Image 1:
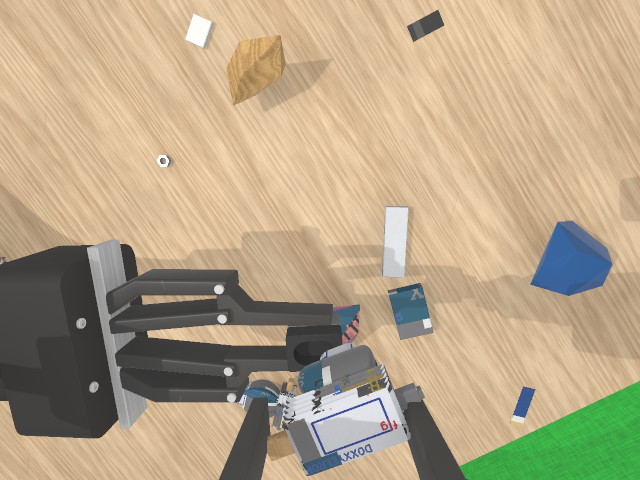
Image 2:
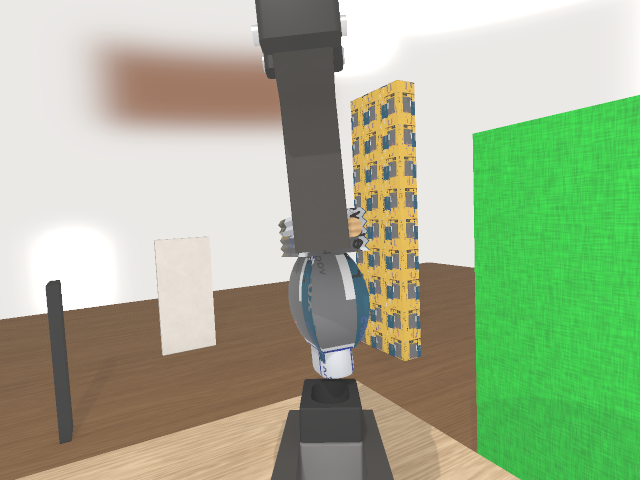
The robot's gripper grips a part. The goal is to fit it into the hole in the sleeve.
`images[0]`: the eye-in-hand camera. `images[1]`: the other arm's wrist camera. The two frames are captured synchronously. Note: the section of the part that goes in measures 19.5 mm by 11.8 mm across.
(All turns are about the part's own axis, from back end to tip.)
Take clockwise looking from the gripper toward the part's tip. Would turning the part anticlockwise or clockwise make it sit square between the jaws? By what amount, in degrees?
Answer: Clockwise, 19°
